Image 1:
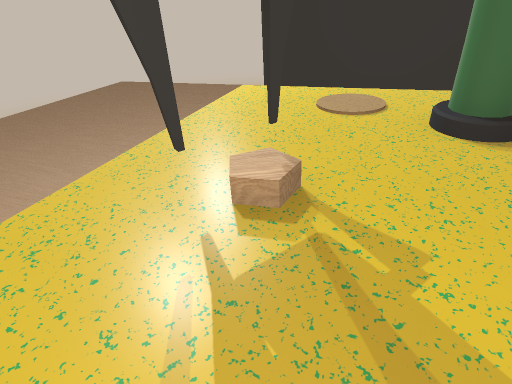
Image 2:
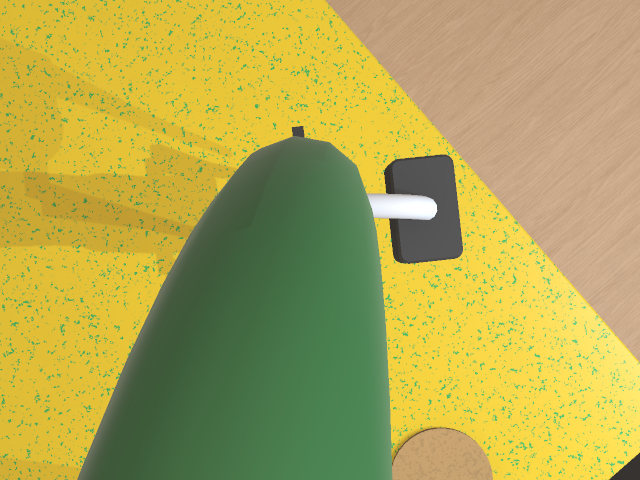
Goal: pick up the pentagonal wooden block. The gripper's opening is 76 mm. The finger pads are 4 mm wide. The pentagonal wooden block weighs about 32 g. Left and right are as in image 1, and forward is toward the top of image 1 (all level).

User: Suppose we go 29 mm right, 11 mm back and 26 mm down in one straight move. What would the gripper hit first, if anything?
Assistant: Nothing
